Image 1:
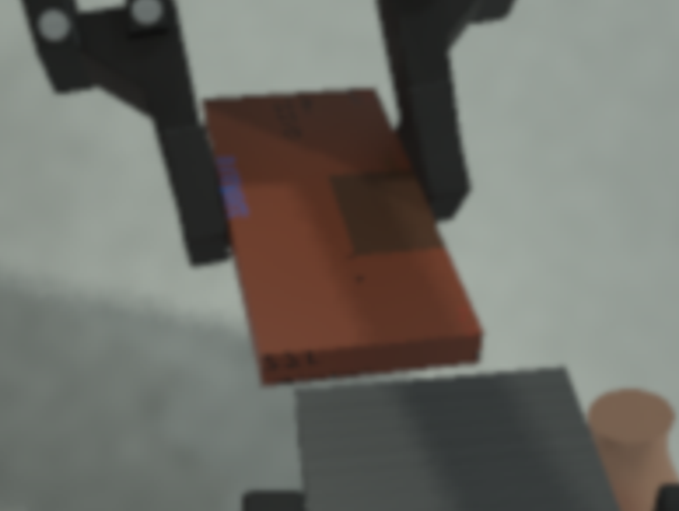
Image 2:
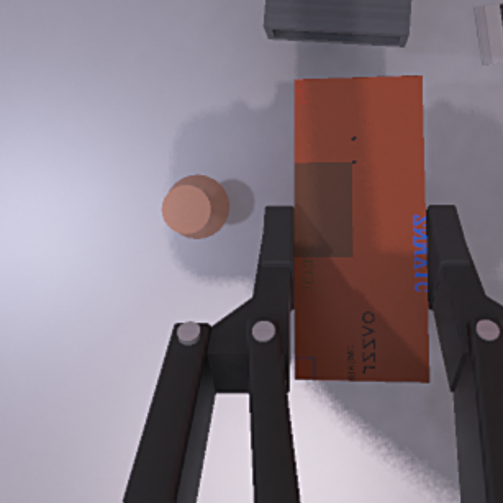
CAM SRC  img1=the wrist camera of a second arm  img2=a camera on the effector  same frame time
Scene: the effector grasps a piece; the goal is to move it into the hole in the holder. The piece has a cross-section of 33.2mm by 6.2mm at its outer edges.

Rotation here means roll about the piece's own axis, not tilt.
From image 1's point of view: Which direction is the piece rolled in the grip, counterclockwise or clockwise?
Clockwise
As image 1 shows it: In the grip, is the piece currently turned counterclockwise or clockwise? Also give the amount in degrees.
Clockwise, 6 degrees
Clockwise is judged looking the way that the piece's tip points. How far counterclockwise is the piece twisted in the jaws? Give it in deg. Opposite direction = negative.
6
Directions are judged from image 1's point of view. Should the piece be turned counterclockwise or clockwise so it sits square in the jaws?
Counterclockwise
